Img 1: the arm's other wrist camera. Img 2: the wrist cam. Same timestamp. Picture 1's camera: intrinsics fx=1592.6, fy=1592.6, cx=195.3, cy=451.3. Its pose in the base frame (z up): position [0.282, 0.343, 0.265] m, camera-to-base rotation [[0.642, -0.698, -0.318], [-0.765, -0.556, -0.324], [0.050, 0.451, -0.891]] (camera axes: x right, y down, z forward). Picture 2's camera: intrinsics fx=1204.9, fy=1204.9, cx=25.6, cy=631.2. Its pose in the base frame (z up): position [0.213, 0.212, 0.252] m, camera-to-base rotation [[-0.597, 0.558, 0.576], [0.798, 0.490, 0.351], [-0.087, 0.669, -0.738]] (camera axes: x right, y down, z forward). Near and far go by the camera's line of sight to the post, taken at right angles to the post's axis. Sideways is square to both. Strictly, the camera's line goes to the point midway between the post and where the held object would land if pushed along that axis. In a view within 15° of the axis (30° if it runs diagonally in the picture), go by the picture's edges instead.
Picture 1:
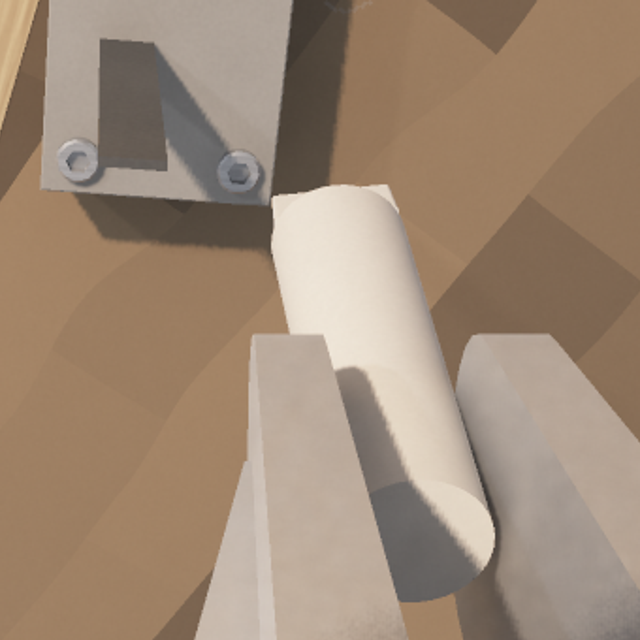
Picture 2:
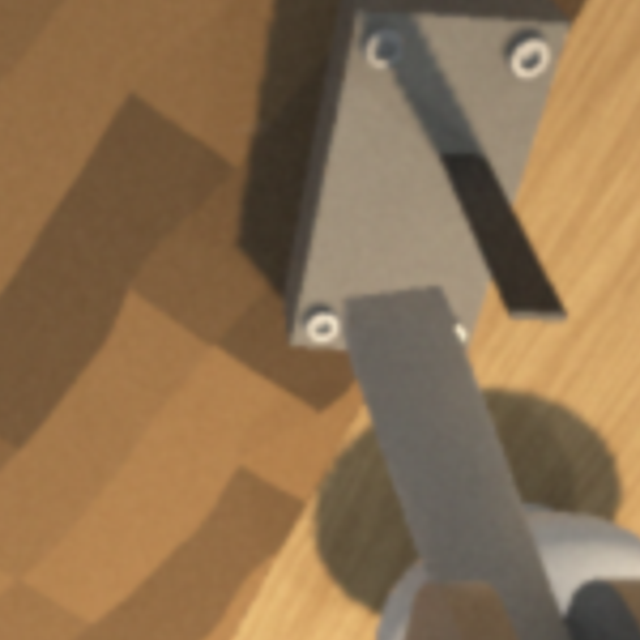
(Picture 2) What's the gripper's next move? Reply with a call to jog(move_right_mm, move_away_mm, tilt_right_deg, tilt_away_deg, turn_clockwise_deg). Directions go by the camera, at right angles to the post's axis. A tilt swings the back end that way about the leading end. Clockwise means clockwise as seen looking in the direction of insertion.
jog(17.4, 14.2, -1, -6, 11)

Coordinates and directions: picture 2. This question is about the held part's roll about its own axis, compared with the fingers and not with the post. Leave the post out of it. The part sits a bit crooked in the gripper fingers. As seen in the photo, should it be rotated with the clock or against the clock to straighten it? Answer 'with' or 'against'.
with

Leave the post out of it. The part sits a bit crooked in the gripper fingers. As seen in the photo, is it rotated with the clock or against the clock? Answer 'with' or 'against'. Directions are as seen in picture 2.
against
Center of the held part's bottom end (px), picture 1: [332, 217]
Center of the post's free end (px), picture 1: [132, 163]
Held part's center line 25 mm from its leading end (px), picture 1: [348, 281]
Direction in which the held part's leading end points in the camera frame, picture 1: [0.02, -0.38, 0.92]
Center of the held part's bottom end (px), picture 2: [391, 310]
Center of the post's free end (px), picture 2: [538, 316]
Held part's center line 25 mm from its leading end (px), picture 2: [430, 419]
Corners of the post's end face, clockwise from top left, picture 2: [512, 310], [568, 314], [565, 322], [509, 318]
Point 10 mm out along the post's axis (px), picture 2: [555, 351]
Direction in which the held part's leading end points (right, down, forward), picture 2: [0.02, -0.72, 0.69]
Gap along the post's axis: 6.5 mm
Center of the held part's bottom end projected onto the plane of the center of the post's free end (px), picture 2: [385, 289]
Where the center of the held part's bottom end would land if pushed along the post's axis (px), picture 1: [325, 199]

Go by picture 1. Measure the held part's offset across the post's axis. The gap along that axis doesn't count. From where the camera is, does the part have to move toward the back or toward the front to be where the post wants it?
front

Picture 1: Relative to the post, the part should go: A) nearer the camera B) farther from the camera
A
